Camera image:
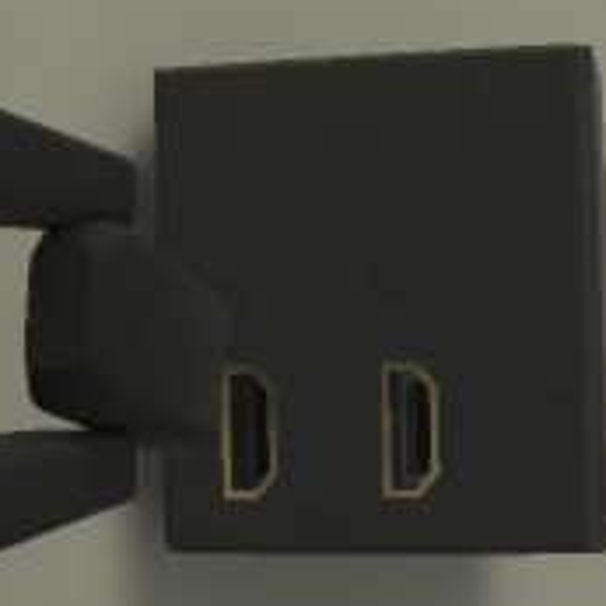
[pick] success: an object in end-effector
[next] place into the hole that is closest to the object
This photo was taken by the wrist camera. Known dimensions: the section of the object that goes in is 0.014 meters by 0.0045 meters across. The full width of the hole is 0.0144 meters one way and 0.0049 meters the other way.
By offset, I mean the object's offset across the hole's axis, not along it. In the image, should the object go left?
No
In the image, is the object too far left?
Yes
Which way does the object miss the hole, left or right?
left
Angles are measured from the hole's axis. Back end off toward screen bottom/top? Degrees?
Toward screen top, 10°
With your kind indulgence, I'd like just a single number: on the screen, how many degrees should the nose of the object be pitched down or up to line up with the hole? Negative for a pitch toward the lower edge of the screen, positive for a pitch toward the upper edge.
+10°
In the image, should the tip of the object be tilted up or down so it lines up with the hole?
up
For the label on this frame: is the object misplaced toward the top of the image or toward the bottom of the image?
Top
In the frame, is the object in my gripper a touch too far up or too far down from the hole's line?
up
